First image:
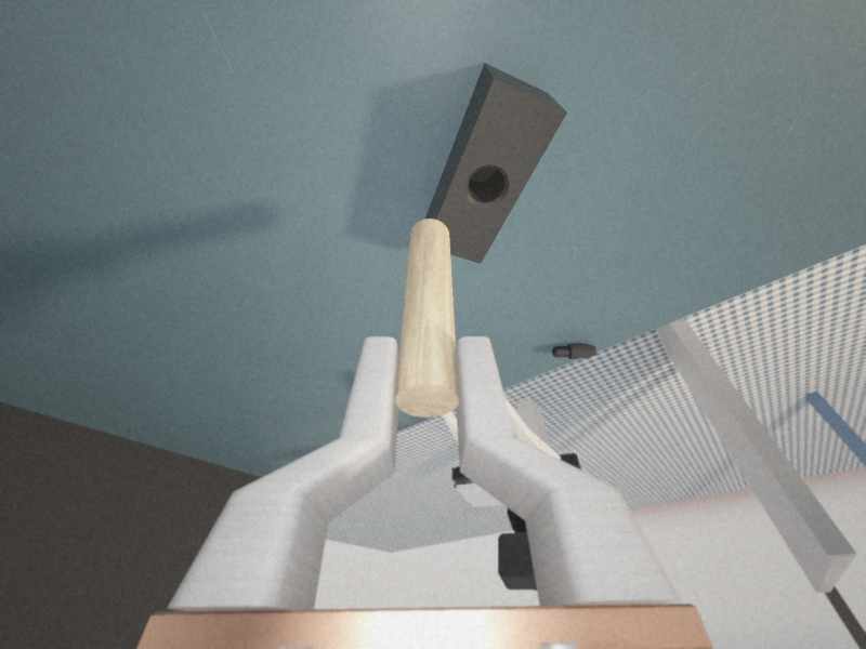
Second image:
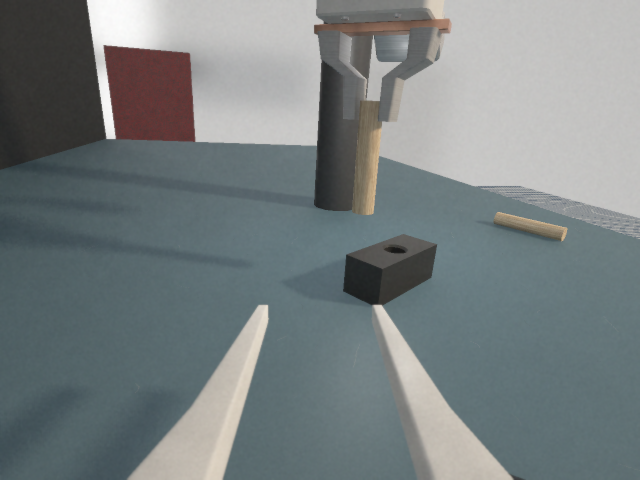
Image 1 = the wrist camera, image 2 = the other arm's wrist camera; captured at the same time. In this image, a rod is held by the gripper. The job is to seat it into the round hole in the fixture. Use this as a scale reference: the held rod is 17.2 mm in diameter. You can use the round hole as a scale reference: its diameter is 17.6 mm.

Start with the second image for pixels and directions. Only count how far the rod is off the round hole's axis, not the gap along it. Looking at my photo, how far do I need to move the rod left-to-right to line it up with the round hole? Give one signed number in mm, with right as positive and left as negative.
+29.0 mm
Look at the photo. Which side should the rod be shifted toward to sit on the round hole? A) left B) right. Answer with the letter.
B
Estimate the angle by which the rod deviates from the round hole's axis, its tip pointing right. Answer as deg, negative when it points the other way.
1
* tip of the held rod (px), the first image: (429, 236)
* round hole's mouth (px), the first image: (486, 187)
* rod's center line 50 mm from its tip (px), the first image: (428, 316)
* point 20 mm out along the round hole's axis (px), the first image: (492, 207)
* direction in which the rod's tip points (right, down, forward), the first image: [0.00, -0.72, 0.69]
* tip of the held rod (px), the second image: (362, 212)
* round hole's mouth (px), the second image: (395, 248)
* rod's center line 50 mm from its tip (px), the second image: (368, 147)
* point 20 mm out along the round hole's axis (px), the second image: (398, 225)
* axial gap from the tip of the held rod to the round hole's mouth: 28.6 mm
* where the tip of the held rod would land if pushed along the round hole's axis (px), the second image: (359, 245)
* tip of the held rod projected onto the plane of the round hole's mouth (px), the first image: (429, 205)
